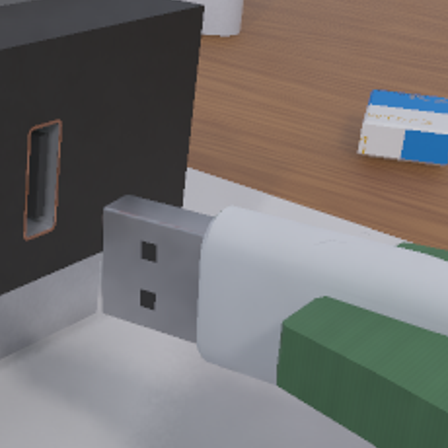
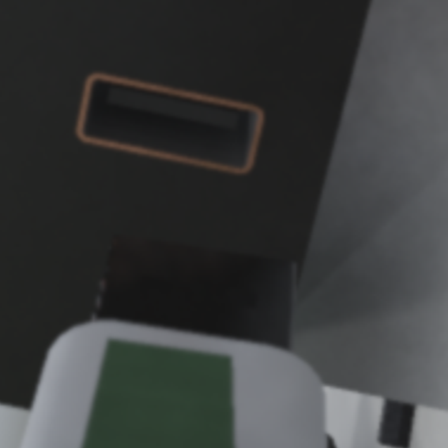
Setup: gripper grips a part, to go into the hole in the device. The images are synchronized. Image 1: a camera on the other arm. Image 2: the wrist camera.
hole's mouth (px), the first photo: (42, 180)
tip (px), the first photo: (113, 253)
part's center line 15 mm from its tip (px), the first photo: (243, 292)
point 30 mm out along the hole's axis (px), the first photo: (281, 259)
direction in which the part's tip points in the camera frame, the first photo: [-0.78, -0.27, 0.56]
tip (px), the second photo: (200, 276)
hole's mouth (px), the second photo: (169, 123)
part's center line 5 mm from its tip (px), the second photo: (194, 318)
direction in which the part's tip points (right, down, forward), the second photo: [0.08, -0.24, 0.97]
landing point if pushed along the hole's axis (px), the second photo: (209, 176)
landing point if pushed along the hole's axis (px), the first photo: (19, 219)
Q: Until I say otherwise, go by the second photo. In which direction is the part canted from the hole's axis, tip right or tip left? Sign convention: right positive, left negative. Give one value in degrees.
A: 1.5
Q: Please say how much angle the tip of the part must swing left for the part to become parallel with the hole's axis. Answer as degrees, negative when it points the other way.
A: 1.5
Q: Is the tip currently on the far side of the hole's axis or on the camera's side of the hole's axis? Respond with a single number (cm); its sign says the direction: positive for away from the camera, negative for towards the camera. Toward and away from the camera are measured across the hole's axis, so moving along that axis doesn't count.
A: 0.39
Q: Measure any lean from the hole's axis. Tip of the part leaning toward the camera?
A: No
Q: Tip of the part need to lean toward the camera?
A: Yes
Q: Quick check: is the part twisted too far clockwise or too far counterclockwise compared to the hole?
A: counterclockwise
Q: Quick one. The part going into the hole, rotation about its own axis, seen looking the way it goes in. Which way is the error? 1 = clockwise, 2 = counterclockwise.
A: 2
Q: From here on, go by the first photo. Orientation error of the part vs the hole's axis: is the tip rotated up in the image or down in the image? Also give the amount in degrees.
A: 2.9° down
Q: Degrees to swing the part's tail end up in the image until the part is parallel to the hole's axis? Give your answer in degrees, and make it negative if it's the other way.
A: -2.9
